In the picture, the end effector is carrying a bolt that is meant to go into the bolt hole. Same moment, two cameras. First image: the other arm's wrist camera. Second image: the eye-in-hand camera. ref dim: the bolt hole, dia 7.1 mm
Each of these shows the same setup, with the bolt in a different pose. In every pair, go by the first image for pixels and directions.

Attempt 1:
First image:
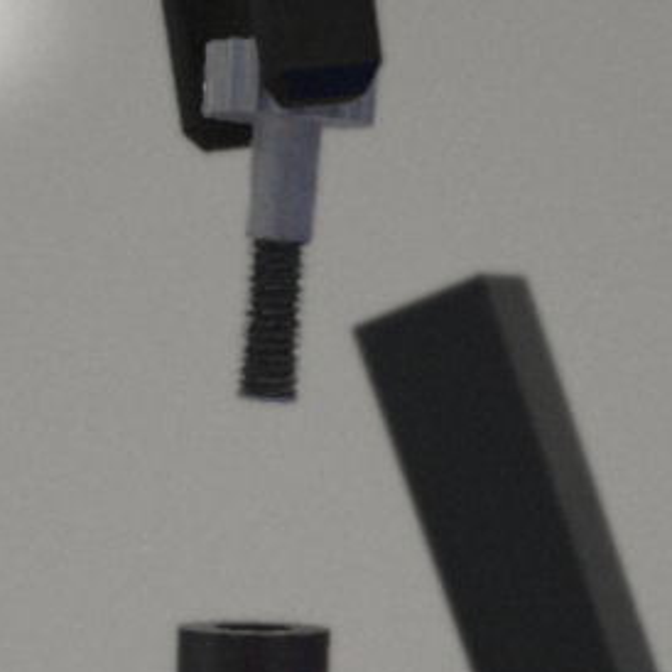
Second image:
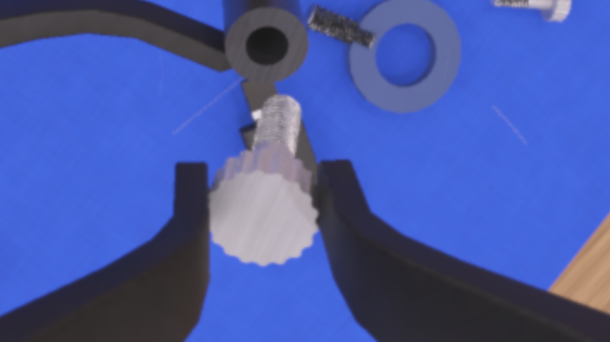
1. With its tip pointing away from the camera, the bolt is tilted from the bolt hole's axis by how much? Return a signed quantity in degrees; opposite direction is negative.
8.9
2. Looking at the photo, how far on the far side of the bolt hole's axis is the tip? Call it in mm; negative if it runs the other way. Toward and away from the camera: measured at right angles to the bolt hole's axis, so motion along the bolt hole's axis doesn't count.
1.2
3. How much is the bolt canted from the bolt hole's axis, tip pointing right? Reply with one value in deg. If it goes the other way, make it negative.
-3.1
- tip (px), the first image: (266, 399)
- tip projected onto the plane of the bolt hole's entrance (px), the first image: (260, 626)
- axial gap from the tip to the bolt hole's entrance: 20.0 mm

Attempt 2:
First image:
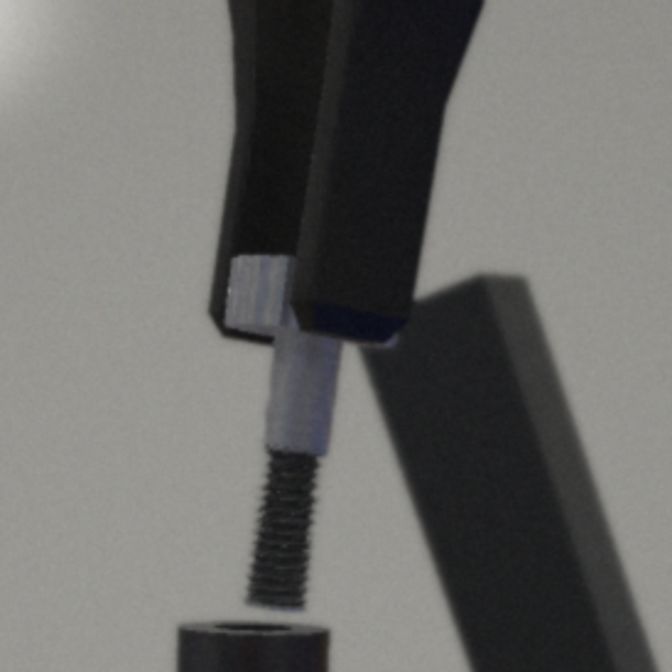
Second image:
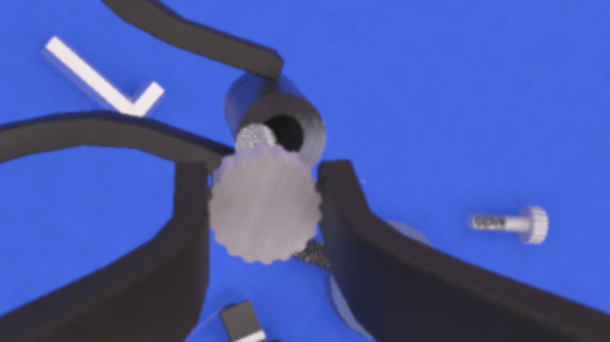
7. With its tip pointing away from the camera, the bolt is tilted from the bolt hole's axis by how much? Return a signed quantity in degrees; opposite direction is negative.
2.1
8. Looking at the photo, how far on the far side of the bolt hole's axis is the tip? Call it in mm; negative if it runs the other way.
-3.8
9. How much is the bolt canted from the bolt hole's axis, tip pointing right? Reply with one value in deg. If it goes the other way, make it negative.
-5.9
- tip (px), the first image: (274, 607)
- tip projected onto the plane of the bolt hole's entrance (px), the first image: (273, 631)
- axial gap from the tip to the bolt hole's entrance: 2.1 mm

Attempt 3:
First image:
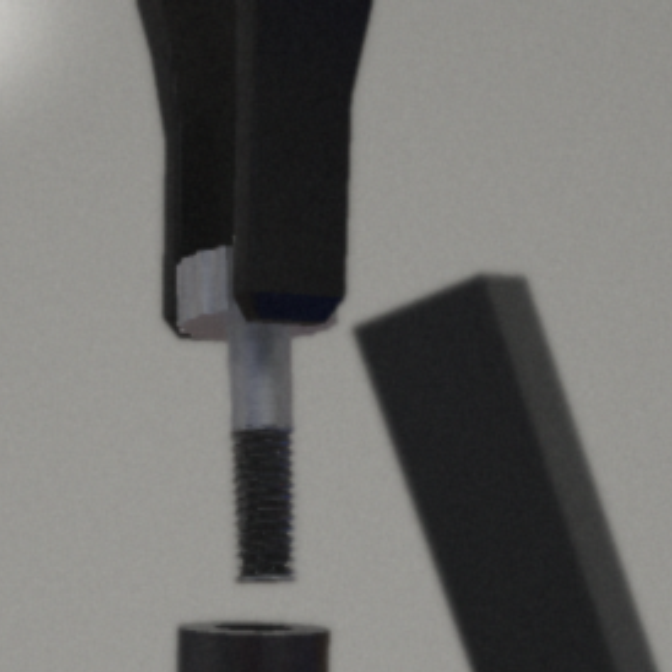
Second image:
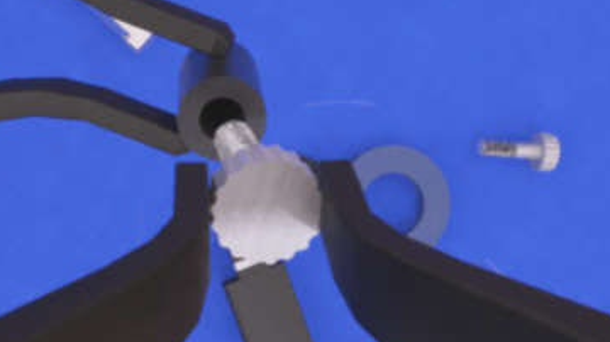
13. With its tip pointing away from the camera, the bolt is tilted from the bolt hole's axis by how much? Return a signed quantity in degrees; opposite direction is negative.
-5.9
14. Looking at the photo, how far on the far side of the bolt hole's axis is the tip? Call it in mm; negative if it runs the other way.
2.1
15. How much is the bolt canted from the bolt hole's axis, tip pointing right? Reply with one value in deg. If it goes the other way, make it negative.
3.1
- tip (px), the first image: (266, 582)
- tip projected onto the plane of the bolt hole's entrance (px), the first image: (265, 625)
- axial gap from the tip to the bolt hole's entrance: 3.9 mm

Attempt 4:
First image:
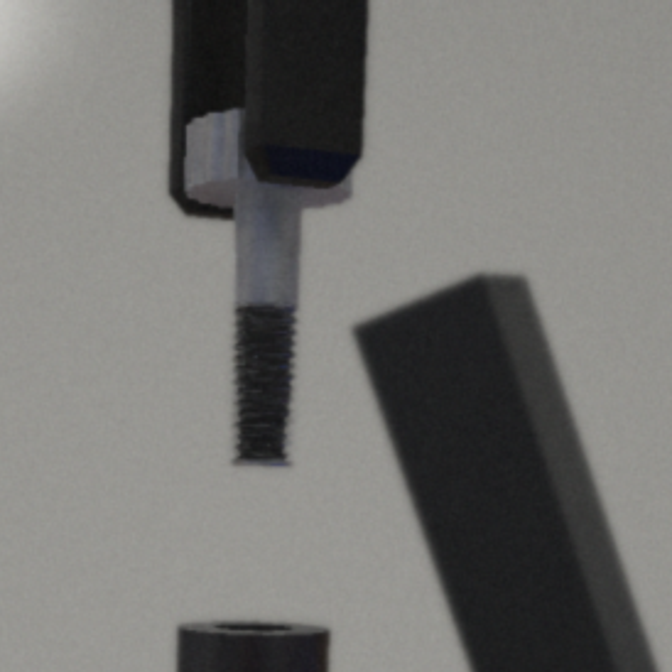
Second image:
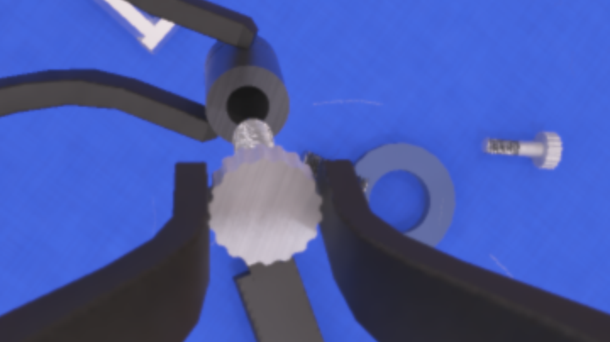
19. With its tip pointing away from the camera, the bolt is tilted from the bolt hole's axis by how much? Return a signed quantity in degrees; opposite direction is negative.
-0.2
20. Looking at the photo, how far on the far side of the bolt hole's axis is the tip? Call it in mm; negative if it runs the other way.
0.1
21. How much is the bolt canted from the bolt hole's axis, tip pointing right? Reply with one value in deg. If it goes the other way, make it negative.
-0.2
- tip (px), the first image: (261, 465)
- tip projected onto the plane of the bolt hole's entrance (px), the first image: (257, 627)
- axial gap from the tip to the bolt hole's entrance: 14.2 mm
